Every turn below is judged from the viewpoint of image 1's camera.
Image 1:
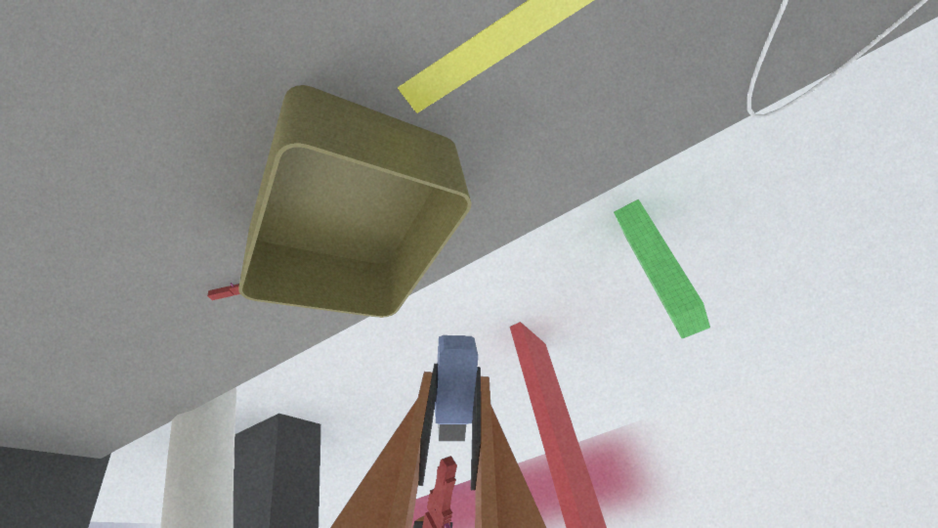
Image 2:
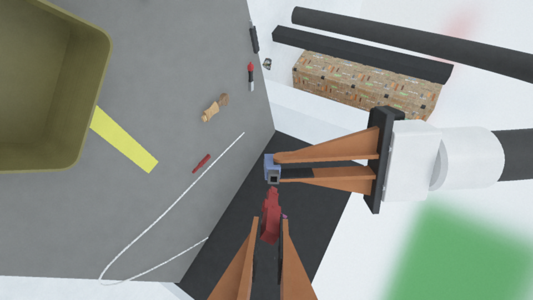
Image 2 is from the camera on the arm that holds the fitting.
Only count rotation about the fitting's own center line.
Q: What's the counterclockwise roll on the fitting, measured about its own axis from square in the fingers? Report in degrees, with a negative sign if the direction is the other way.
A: 27
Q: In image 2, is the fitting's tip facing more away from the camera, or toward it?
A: Away
